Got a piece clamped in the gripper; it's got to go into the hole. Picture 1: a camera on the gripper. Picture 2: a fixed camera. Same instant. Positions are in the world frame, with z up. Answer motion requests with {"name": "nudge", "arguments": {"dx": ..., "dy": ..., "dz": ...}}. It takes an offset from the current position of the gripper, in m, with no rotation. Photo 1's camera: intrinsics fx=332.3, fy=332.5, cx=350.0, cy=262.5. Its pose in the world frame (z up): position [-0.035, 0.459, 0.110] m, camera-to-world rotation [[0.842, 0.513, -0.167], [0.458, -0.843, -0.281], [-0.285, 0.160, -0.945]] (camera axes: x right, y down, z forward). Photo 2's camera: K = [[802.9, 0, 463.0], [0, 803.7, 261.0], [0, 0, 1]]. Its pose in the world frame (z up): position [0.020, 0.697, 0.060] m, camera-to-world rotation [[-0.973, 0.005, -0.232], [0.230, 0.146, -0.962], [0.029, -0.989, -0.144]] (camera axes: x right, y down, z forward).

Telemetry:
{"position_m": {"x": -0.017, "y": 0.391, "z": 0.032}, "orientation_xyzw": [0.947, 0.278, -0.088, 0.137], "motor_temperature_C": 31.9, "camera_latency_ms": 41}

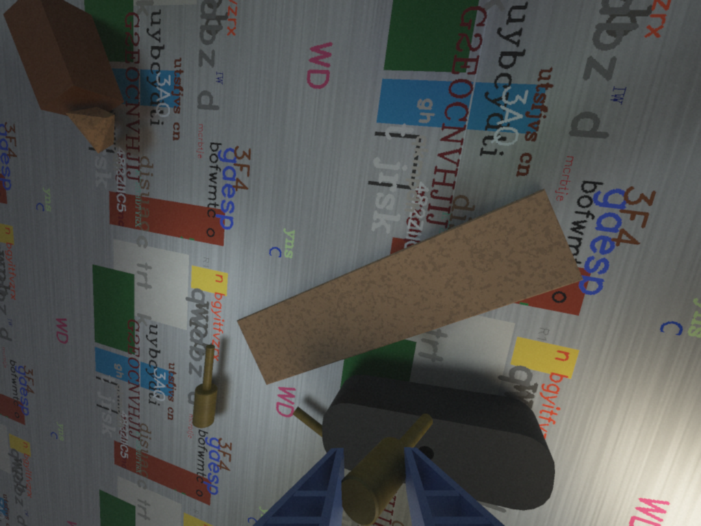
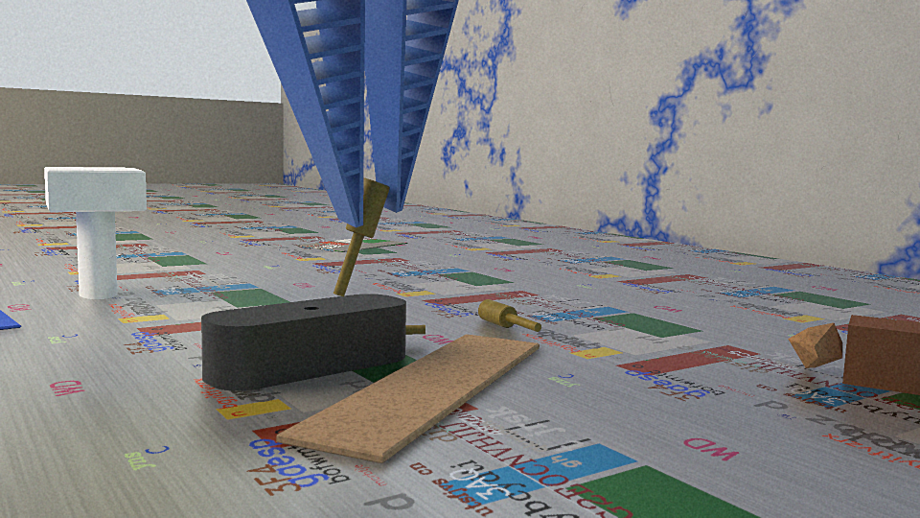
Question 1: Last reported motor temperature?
31.9 C

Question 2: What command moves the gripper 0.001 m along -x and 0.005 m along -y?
{"name": "nudge", "arguments": {"dx": -0.001, "dy": -0.005, "dz": 0.000}}
